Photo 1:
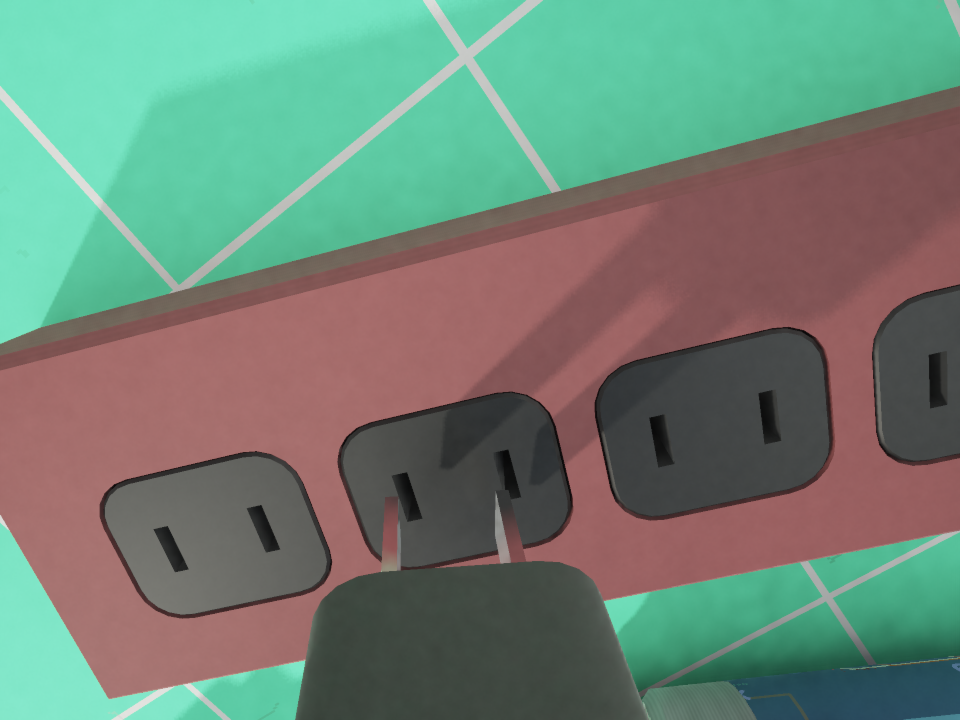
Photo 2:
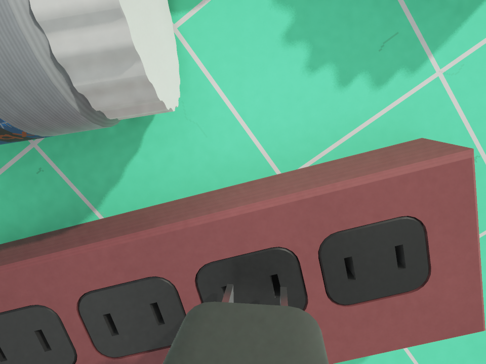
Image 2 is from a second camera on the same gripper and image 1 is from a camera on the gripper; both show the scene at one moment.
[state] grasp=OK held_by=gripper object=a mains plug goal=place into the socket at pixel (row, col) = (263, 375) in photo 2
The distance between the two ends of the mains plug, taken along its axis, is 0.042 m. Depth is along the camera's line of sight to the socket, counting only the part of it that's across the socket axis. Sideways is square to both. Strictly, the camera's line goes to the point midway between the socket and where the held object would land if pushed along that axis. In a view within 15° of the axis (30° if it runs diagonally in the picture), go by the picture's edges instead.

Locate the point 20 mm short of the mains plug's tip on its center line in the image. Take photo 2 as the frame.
(250, 354)
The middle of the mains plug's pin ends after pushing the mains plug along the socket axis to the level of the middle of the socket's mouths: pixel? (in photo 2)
(255, 287)
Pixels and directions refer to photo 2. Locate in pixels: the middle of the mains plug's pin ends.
(256, 296)
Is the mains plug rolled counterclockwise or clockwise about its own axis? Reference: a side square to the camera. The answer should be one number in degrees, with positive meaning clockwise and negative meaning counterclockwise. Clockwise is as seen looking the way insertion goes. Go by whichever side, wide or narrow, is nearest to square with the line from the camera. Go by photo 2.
-5.1
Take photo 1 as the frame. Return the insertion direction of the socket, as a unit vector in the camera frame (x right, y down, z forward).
[0.01, -0.33, 0.94]
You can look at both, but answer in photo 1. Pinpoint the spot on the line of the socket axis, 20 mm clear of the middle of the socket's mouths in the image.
(133, 661)
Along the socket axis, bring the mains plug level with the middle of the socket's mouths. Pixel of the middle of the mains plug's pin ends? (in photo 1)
(449, 495)
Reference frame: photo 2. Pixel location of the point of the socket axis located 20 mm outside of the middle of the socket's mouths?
(419, 316)
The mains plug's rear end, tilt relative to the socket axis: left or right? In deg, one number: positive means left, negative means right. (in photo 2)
4.0
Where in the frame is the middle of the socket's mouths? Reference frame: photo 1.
(217, 539)
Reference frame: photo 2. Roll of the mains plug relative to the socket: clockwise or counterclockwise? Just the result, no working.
Clockwise
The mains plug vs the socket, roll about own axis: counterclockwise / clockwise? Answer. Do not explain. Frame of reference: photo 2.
Clockwise
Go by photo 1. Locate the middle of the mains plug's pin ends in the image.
(447, 513)
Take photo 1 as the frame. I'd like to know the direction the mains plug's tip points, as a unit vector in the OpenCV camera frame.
[-0.10, -0.41, 0.91]
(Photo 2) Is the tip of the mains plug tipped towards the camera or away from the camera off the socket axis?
Away
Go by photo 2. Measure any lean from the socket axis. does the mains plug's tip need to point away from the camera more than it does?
no
